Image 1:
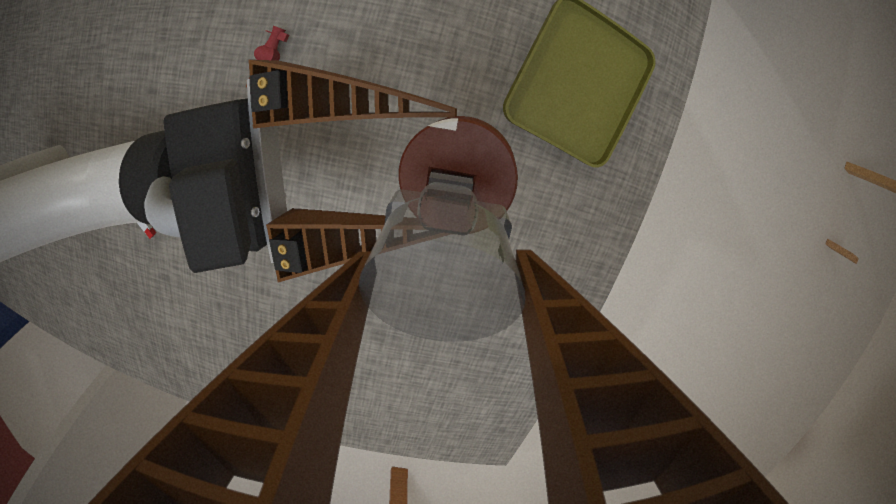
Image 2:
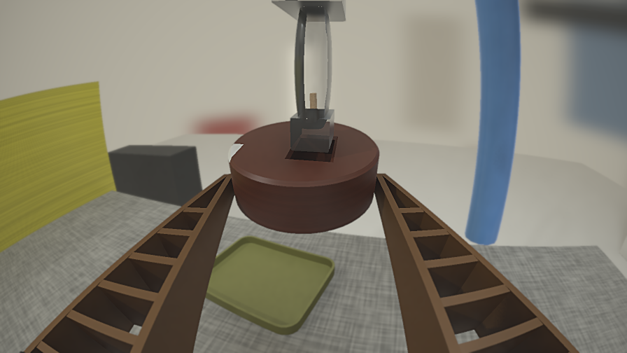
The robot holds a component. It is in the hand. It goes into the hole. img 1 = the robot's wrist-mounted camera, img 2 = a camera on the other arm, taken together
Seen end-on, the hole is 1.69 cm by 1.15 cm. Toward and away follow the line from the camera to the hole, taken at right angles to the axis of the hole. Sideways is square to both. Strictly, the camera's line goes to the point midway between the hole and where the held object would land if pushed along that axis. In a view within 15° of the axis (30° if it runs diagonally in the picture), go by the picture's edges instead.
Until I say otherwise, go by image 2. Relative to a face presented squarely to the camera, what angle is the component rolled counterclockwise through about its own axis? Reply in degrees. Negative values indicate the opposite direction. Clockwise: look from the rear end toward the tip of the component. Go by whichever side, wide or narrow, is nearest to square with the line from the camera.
-9

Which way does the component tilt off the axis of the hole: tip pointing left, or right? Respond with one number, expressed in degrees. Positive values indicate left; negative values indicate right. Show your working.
Tip at (314, 143)
30 mm back along its center line: (314, 41)
If it were straight, that would be at (314, 41)
The difference has a component of 0.7 px right
At about 3.7 px/mm, that's 0.7 / 3.7 = 0.2 mm
Its rear end leans asin(0.2 / 30) = 0° that way
Final answer: 0

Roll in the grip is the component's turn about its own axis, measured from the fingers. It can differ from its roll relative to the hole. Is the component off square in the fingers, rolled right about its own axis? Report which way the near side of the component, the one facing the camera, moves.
no

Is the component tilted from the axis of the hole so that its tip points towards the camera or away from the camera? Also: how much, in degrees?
towards, 6 degrees

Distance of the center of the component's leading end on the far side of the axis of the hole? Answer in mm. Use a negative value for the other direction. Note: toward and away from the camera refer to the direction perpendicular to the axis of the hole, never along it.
0.0

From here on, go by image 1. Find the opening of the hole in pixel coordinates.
(449, 187)

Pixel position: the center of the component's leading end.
(449, 187)

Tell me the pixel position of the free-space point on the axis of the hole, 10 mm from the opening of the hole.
(446, 193)

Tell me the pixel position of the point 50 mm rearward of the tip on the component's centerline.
(446, 237)

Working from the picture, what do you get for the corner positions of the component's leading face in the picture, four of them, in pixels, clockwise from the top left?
(432, 172), (471, 178), (466, 202), (428, 196)

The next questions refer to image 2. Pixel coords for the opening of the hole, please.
(313, 146)

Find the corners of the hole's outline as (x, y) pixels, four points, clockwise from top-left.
(300, 135), (335, 137), (330, 160), (288, 157)

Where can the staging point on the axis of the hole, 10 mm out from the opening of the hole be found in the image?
(313, 114)

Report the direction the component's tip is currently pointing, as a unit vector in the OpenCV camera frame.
[-0.01, 0.91, 0.41]

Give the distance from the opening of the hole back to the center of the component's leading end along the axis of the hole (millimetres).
1.0 mm

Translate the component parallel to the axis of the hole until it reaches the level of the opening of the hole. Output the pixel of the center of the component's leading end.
(314, 146)

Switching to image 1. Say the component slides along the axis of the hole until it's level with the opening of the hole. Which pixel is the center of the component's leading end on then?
(449, 187)
